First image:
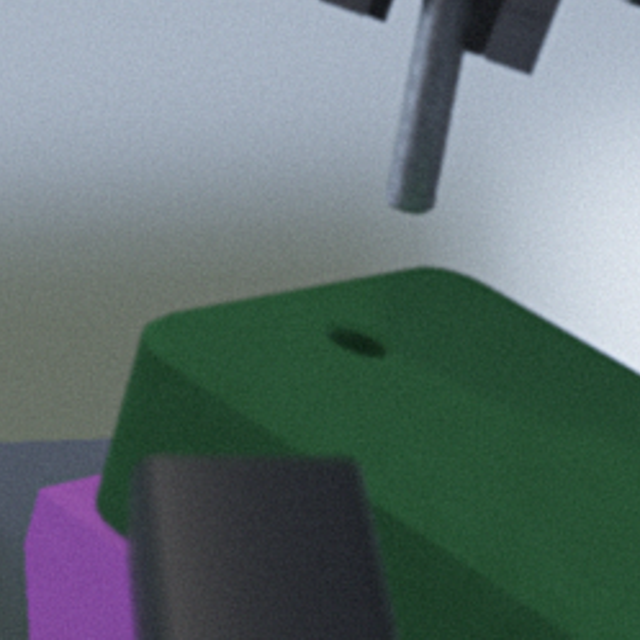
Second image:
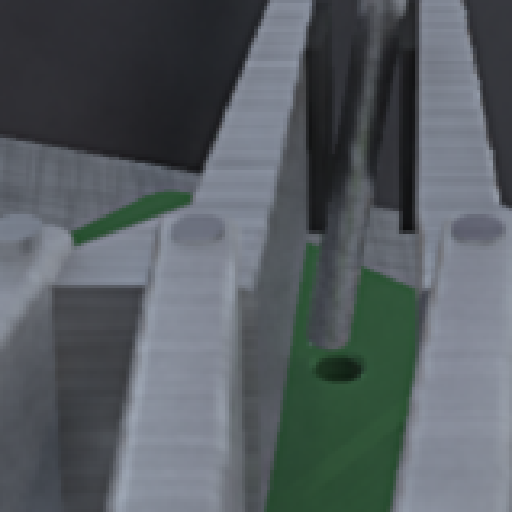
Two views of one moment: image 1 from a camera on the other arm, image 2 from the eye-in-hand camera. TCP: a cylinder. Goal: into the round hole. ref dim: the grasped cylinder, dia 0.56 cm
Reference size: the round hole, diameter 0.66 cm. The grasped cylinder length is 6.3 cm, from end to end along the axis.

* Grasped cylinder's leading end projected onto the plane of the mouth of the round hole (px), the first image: (379, 300)
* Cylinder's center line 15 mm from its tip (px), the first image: (433, 79)
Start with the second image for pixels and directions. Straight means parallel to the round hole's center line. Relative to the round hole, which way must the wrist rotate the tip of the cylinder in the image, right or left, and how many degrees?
Right, 6 degrees
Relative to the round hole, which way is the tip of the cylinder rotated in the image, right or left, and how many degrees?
Left, 6 degrees
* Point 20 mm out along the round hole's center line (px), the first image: (411, 170)
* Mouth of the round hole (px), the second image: (338, 365)
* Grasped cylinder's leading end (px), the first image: (408, 206)
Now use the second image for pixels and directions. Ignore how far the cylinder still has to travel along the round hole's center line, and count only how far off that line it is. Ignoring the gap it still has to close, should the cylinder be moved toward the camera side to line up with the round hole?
No
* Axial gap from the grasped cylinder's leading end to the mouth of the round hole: 11.6 mm
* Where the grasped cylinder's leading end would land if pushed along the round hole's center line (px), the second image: (321, 422)
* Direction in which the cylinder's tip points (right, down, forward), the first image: [-0.12, 0.96, 0.25]
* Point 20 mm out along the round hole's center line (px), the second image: (346, 230)
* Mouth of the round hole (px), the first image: (359, 339)
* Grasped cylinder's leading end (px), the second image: (326, 340)
